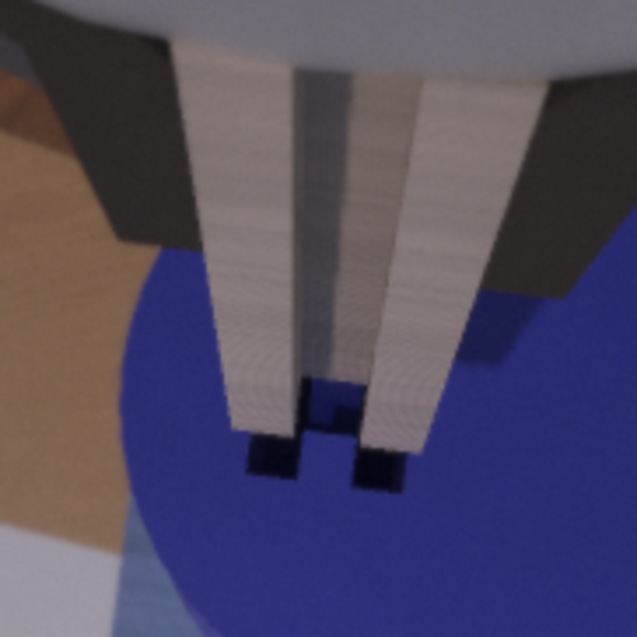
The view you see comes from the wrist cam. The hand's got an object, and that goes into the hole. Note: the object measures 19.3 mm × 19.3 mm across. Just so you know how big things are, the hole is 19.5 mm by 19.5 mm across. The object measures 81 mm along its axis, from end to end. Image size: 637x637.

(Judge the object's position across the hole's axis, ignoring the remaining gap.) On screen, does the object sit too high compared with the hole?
No
